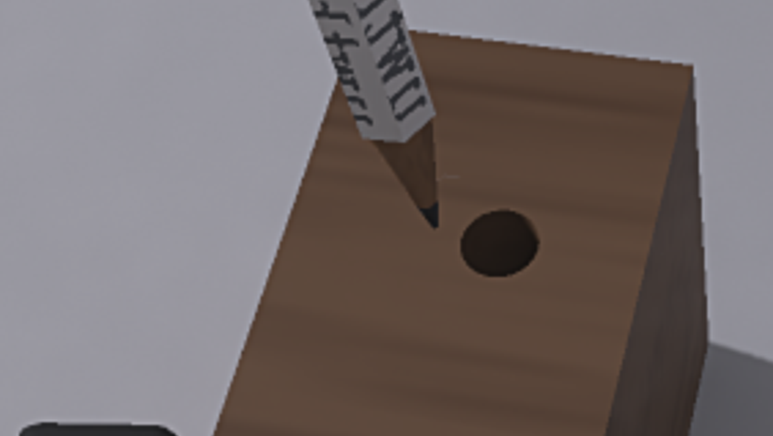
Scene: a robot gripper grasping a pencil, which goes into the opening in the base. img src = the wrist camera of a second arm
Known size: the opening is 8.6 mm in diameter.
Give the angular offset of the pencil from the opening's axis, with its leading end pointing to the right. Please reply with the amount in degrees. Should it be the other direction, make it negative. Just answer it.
2
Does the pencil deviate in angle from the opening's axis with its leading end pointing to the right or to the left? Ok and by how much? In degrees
2 degrees right
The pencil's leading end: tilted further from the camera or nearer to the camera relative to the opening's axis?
nearer
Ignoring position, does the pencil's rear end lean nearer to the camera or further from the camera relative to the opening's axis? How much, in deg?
3 degrees further
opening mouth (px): (499, 243)
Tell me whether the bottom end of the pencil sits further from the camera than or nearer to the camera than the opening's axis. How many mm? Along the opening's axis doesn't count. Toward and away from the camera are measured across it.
4 mm nearer
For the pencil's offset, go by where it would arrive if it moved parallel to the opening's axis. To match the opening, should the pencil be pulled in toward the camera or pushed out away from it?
Pushed out
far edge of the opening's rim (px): (491, 211)
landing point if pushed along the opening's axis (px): (453, 288)
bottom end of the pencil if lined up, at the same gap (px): (484, 178)
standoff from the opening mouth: 12 mm
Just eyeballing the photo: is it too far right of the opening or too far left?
It's too far left.
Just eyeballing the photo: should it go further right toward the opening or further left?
It should go further right.
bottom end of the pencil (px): (435, 225)
